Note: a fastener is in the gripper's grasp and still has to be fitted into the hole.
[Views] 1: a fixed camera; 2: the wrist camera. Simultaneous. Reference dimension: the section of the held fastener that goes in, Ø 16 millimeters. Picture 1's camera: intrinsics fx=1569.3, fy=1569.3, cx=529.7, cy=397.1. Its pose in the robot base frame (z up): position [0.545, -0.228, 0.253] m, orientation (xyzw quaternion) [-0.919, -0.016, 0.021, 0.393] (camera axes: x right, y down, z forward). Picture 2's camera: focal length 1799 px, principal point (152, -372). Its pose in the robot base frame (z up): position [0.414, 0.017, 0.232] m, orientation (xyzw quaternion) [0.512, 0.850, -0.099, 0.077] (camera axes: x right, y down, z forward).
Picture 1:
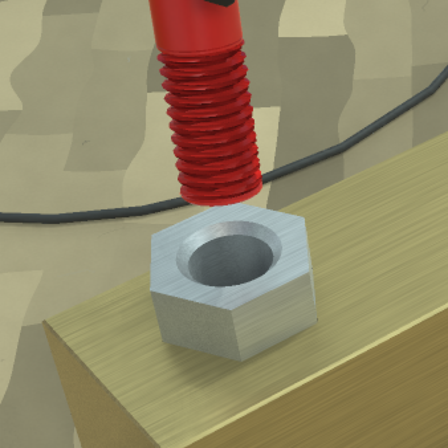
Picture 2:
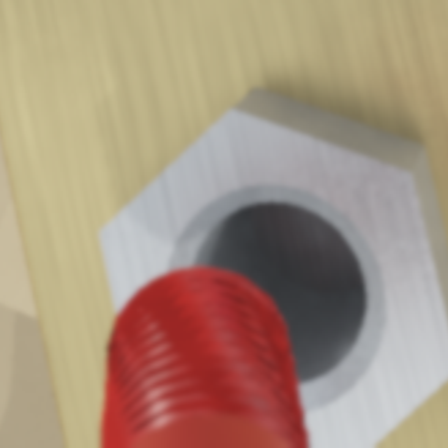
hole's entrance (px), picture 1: (229, 253)
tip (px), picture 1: (222, 191)
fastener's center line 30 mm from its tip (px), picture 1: (198, 35)
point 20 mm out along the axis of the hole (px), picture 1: (212, 169)
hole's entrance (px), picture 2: (274, 298)
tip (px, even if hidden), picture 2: (197, 355)
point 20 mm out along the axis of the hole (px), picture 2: (233, 364)
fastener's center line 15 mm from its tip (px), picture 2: (203, 434)
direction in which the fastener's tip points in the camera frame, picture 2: [-0.01, 0.00, 1.00]
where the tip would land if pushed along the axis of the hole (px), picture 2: (235, 299)
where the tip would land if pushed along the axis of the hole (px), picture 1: (236, 262)
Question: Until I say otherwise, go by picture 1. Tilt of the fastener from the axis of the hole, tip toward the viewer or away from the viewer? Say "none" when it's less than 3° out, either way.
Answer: toward
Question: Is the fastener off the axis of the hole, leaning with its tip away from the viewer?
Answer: no
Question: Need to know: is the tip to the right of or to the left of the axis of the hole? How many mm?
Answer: right, 1 mm
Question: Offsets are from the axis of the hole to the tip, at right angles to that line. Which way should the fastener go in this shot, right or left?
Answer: It should go left.
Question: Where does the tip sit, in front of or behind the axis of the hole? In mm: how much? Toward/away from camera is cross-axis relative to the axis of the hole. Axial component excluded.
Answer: in front, 4 mm
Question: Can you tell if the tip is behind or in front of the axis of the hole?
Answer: in front
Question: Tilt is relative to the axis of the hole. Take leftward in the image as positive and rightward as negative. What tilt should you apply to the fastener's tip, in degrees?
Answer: -3°
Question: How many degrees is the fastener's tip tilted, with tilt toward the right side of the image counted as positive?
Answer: -3°
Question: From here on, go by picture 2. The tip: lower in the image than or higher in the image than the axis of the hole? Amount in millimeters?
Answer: 0 mm
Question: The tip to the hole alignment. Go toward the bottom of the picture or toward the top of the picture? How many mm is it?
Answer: 0 mm
